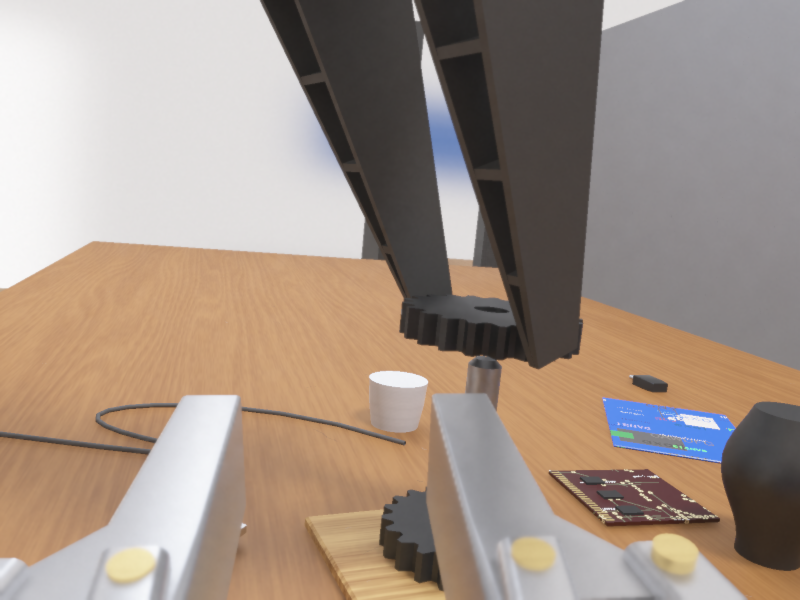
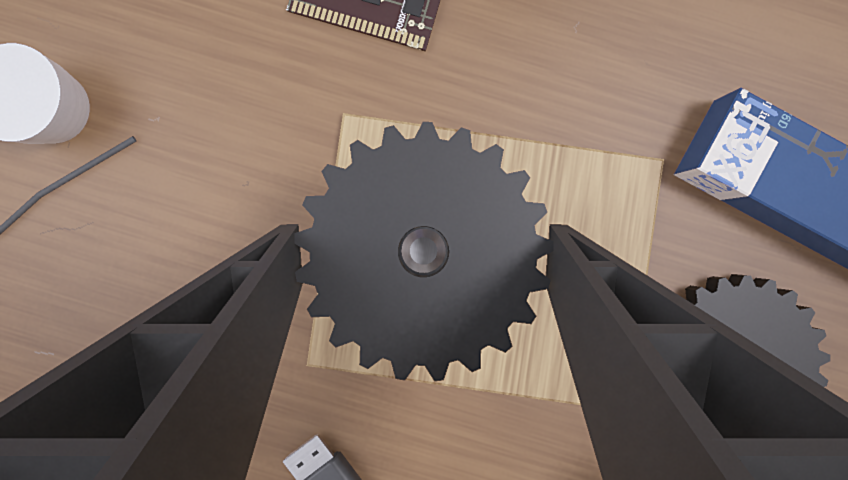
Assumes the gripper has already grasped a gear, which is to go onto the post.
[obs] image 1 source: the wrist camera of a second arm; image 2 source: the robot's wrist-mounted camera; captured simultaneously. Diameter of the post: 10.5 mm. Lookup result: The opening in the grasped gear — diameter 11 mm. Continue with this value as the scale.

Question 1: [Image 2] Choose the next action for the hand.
It's lined up and straight, so guide it straight on.
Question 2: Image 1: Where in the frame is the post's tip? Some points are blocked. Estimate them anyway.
(485, 358)
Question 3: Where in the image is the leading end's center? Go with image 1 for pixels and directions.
(488, 339)
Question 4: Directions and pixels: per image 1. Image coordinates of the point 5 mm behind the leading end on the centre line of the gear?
(490, 323)
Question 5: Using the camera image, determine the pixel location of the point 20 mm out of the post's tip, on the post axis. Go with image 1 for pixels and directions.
(493, 295)
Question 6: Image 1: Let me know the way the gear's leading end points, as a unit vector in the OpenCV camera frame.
[-0.09, 0.98, 0.16]
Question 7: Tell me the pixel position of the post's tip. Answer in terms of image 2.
(423, 250)
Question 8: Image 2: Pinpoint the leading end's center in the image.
(423, 251)
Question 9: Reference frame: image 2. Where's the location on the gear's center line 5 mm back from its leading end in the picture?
(423, 251)
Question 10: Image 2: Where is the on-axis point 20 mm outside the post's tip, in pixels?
(423, 252)
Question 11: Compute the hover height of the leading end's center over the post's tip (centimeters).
0.61
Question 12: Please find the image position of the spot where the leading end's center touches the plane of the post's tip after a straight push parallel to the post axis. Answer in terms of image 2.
(423, 250)
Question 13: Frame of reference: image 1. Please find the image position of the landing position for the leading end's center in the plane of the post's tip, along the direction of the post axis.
(485, 358)
